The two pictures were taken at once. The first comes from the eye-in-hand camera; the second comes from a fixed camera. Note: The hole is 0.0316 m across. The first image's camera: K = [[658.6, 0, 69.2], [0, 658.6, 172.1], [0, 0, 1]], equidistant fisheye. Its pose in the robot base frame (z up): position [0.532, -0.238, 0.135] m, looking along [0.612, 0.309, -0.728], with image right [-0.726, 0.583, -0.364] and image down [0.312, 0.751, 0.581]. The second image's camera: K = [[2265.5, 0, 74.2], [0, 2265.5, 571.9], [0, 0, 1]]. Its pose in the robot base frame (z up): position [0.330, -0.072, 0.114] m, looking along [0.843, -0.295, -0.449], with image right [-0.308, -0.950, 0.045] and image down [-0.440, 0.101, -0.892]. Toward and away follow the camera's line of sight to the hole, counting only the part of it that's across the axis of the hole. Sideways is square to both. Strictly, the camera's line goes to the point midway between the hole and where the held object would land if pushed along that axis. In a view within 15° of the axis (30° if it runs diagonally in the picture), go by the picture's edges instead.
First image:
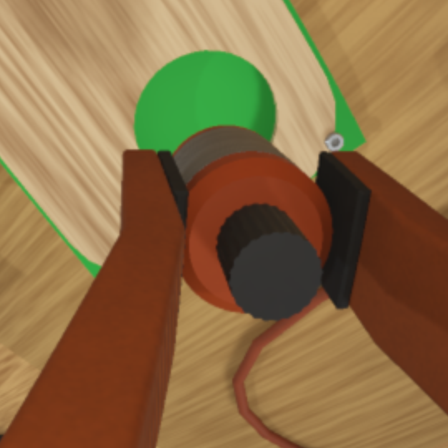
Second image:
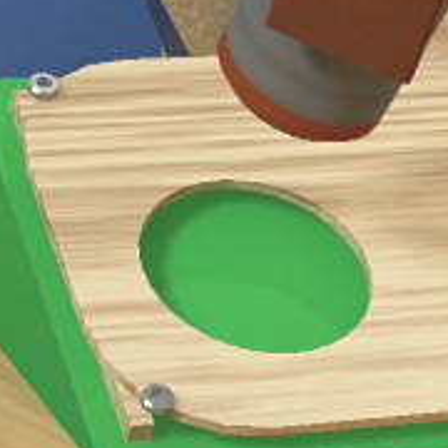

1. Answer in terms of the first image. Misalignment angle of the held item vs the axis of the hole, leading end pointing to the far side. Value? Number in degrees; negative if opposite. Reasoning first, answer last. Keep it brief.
If it were straight, the held item would be seen about 27° from end-on
It's seen about 16° from end-on
Its back end leans 27 - 16 = 11° to the near side, so its leading end points to the far side
Answer: 11
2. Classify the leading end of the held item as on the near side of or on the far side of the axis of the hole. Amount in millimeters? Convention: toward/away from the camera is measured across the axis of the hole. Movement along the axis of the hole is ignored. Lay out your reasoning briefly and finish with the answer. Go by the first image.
The first image: leading end at [223, 185], hole at [207, 122]
The second image: leading end at [293, 89], hole at [256, 264]
Let g be the gap along the axis, d the offset away from the first image's camera, and s the offset to the right in the first image
s ≈ -3.5 mm
In the first image it looks 10.7 mm out along the axis: 0.37 g + 0.93 d + 0.03 s = 10.7
In the second image it looks 21.4 mm out along the axis: 0.74 g - 0.33 d - 0.59 s = 21.4
Solving: g = 26.6 mm, d = 1.0 mm
Answer: 1.0 mm to the far side
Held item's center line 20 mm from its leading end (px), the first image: [242, 218]
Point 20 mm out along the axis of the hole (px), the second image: [295, 150]
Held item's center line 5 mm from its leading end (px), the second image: [310, 59]
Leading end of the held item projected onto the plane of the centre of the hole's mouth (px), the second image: [241, 245]
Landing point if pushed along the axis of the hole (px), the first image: [195, 135]
